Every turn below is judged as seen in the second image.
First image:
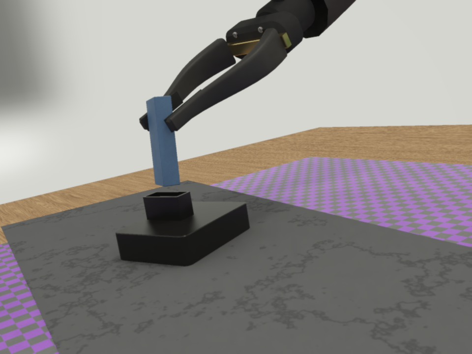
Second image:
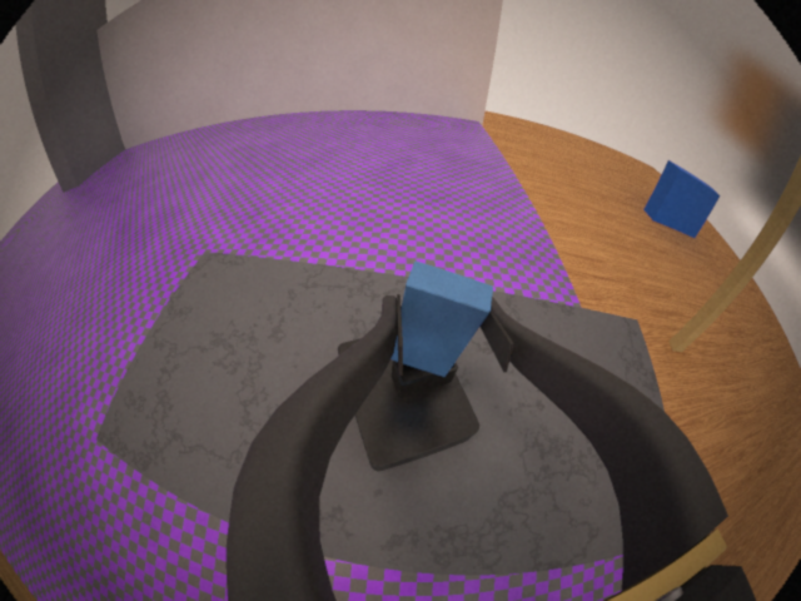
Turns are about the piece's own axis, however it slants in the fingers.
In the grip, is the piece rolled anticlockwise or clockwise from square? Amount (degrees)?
Clockwise, 17.8°
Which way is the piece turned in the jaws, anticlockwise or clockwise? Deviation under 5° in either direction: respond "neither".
Clockwise
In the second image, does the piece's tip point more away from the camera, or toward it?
Away
